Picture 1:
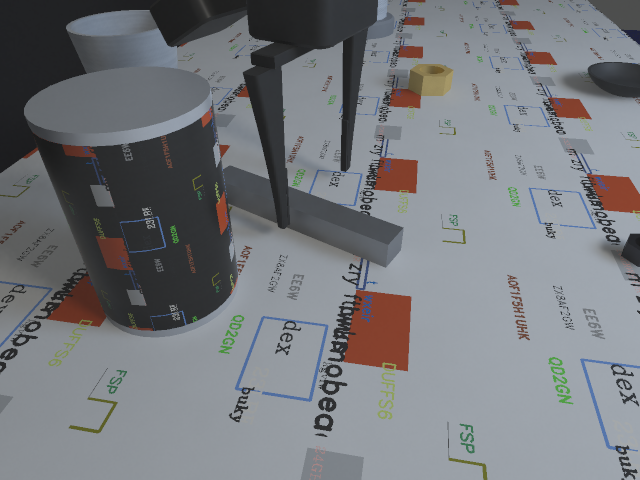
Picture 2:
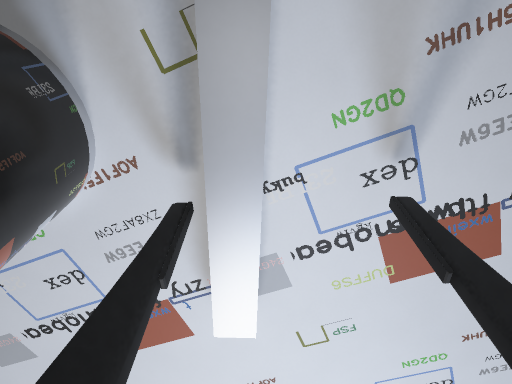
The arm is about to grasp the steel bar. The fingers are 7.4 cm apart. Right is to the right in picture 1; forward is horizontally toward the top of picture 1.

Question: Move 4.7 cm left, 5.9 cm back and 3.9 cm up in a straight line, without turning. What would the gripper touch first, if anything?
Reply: The can
